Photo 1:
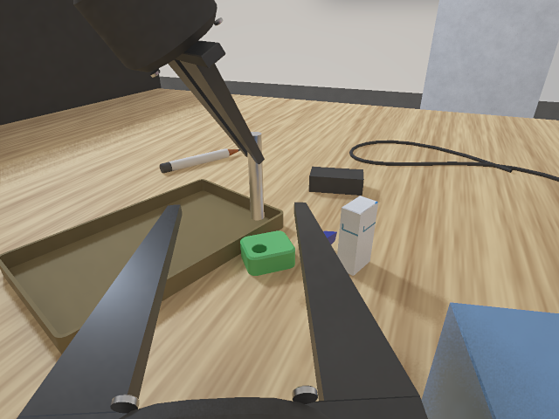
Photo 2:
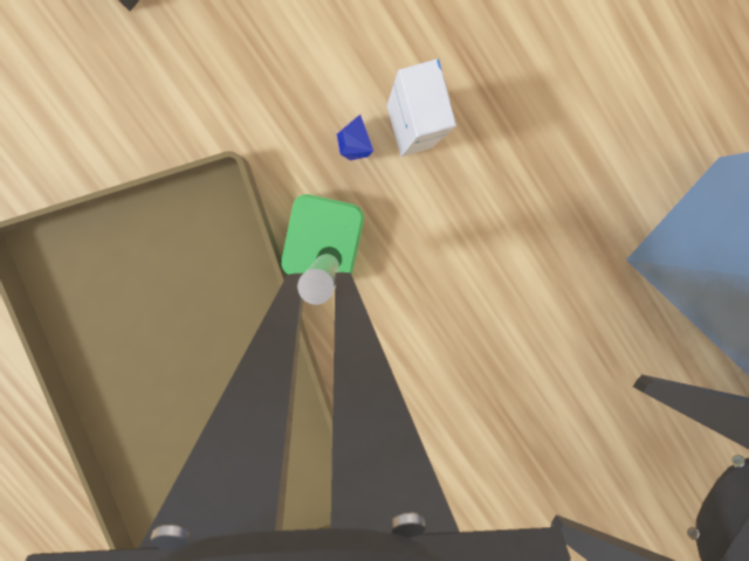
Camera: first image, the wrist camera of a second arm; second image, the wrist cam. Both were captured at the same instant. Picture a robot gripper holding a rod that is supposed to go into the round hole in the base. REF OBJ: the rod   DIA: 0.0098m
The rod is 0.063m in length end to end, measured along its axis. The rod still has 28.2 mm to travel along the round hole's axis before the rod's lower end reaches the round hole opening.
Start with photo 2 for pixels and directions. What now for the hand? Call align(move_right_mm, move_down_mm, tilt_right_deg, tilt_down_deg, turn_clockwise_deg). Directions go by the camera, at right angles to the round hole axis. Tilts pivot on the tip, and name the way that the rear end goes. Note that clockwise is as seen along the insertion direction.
align(0.0, -0.7, 0, 0, 0)
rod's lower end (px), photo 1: (257, 217)
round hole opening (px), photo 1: (259, 248)
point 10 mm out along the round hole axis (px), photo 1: (259, 237)
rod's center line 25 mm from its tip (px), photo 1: (256, 186)
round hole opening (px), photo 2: (329, 259)
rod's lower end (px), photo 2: (326, 266)
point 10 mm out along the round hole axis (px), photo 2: (328, 261)
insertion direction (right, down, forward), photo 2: [-0.05, -0.12, 0.99]
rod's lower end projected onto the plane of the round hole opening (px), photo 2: (329, 260)
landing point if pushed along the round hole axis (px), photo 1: (258, 248)
